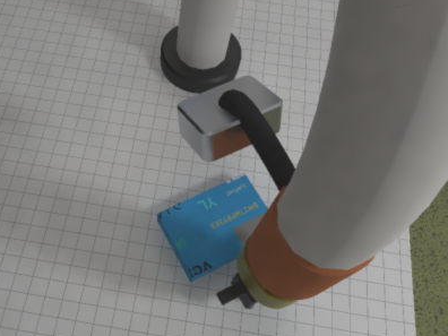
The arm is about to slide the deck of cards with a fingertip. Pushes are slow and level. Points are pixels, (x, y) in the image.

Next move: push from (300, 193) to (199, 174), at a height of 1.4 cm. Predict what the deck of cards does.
It slides, and turns counterclockwise by about 40° (seen from above).
